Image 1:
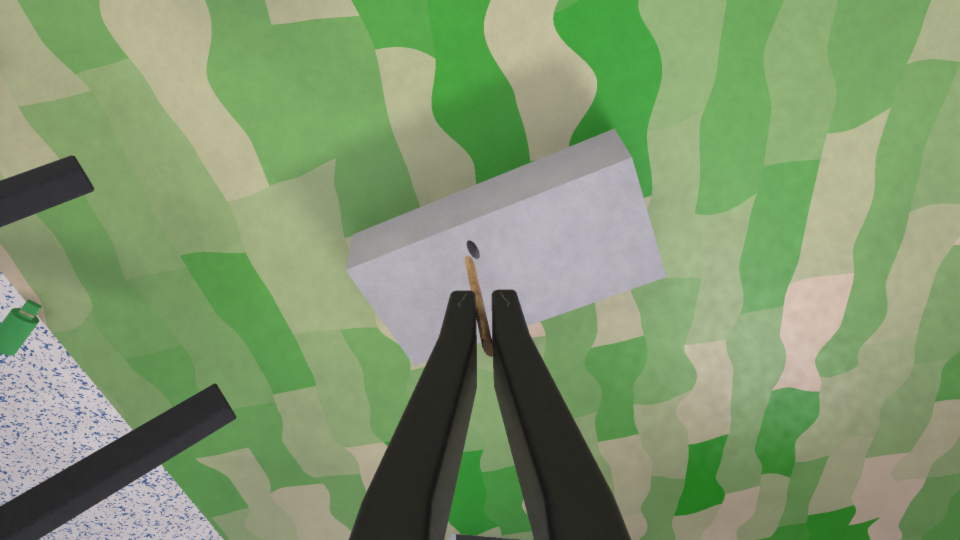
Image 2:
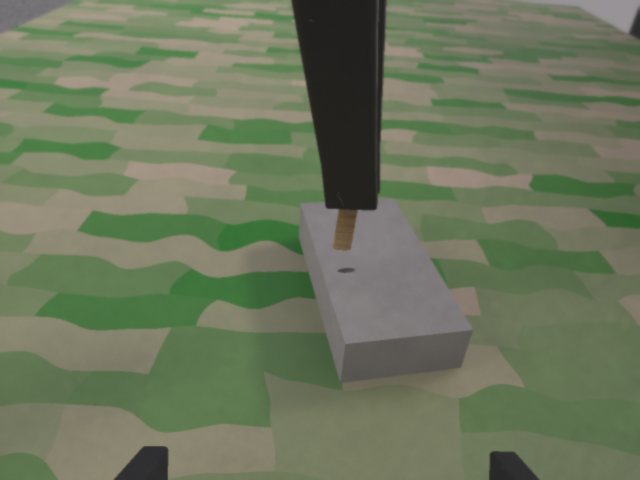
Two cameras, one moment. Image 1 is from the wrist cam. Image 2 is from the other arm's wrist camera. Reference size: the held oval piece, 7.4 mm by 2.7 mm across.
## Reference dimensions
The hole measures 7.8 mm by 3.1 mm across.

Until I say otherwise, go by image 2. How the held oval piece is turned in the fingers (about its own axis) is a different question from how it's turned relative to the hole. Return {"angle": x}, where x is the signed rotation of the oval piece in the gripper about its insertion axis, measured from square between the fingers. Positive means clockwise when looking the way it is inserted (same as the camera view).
{"angle": -13.8}
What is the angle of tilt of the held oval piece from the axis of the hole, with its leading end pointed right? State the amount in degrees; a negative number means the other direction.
-2.9
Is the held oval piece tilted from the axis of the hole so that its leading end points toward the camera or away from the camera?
toward
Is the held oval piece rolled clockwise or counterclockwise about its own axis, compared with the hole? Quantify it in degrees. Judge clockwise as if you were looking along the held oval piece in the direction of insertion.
7.7° clockwise
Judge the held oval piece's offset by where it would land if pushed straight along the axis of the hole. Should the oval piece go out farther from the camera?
Yes
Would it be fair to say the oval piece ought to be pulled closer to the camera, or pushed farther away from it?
pushed
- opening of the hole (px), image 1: [473, 249]
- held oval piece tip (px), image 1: [470, 264]
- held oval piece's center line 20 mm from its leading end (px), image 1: [480, 310]
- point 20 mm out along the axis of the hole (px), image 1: [476, 289]
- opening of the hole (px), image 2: [346, 270]
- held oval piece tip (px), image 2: [341, 248]
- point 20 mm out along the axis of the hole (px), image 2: [351, 229]
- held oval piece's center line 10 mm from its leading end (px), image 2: [345, 226]
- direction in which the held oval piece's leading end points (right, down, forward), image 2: [-0.13, 0.85, 0.51]
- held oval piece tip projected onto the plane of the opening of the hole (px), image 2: [339, 271]
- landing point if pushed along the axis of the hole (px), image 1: [468, 242]
